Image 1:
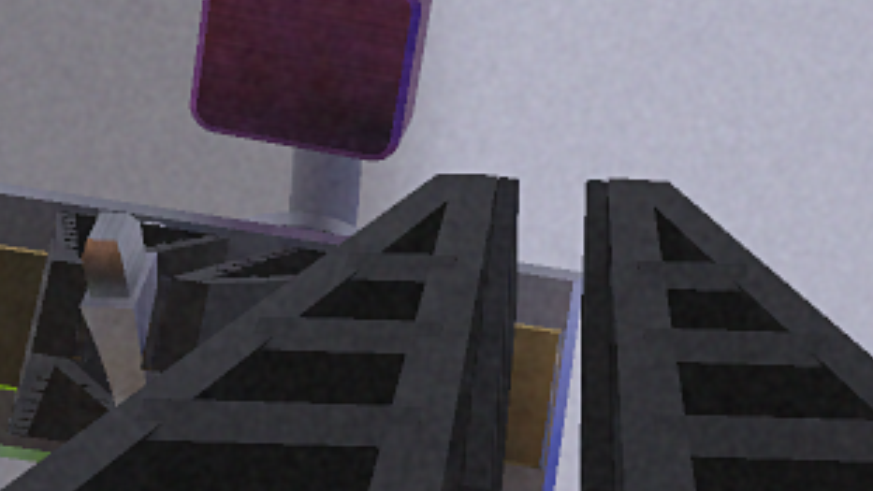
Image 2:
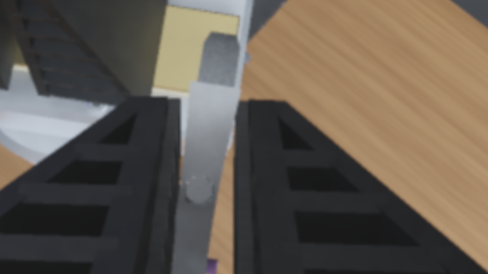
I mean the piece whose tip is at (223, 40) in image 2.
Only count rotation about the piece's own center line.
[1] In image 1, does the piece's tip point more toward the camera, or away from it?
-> Toward
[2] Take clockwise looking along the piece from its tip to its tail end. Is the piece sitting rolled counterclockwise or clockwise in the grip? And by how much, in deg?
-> Counterclockwise, 2 deg
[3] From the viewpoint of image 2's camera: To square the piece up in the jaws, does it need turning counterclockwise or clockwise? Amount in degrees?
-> Counterclockwise, 2 deg
